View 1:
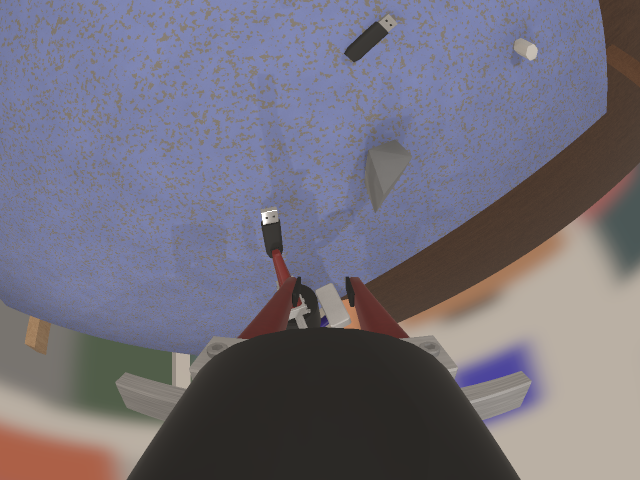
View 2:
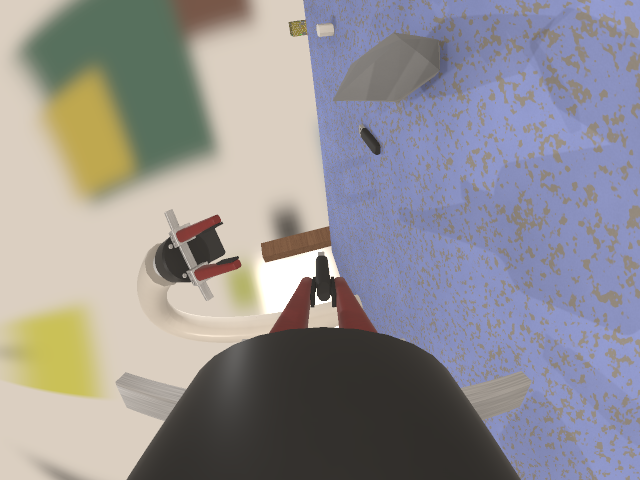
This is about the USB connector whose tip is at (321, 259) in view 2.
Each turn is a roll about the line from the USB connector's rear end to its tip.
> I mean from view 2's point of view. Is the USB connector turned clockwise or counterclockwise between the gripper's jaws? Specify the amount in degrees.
Counterclockwise, 3.2 deg

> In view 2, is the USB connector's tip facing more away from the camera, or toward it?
Away

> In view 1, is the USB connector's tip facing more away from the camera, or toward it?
Toward

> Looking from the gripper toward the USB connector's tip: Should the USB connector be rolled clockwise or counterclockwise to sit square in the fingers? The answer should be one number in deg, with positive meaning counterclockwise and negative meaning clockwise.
-3.2

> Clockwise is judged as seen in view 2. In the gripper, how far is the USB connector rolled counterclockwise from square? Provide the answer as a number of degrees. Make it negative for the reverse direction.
3.2

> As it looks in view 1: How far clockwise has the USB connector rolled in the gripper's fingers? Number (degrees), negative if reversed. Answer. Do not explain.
3.2
